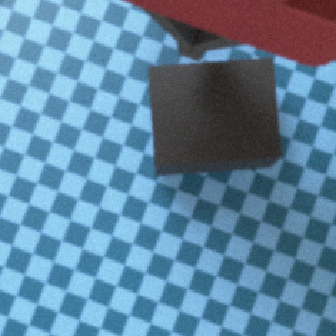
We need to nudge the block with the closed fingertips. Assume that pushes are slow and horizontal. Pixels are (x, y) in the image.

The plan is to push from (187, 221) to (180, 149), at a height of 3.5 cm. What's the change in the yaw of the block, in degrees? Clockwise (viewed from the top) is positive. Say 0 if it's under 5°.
22
